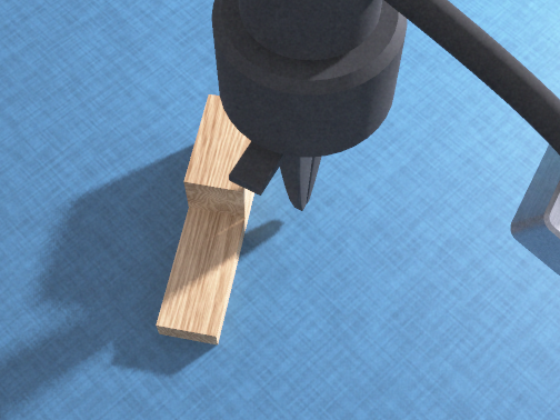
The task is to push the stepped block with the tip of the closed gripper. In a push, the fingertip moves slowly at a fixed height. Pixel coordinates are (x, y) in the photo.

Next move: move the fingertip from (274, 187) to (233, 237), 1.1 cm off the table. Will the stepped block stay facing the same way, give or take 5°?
No.
